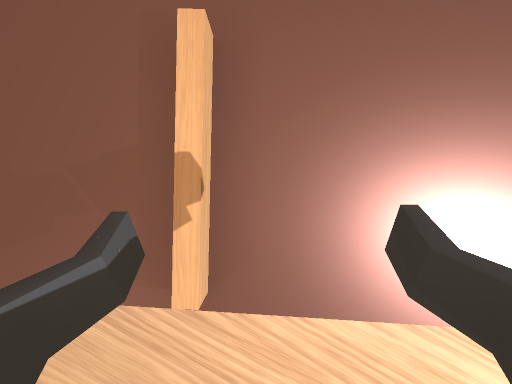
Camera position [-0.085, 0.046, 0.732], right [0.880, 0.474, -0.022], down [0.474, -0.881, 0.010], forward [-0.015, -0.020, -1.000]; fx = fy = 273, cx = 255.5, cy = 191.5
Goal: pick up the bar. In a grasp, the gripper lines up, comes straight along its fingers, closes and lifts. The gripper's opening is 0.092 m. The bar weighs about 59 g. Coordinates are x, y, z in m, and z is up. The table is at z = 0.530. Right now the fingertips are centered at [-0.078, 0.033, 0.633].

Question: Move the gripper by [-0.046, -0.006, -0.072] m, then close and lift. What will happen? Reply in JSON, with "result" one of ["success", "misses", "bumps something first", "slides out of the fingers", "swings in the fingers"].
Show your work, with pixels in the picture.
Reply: Open fingertips: [121, 189] and [267, 185]
Their height above the table: 0.031 m
Way in: clear.
The fingers overlap it by 0.006 m from their tips.
Width at the pads: 0.016 m
Once gripped, the pads press on it head-on.
Weight: about 59 g
Center of mass: [193, 162]
The pads can hold that.
Answer: {"result": "success"}

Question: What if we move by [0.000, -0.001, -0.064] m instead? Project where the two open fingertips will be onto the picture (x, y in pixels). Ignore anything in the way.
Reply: [185, 217] and [339, 214]

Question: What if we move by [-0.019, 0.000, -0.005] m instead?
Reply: [98, 208] and [339, 202]

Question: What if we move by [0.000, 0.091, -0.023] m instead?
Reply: [256, 46] and [466, 38]

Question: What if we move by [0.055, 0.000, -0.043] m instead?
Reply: [267, 271] and [447, 267]

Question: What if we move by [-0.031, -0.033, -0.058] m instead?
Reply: [110, 243] and [268, 239]

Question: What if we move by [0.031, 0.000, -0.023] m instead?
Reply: [220, 258] and [428, 254]

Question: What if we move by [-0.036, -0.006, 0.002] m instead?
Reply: [39, 202] and [296, 196]

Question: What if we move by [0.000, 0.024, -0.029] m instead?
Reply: [189, 178] and [388, 173]
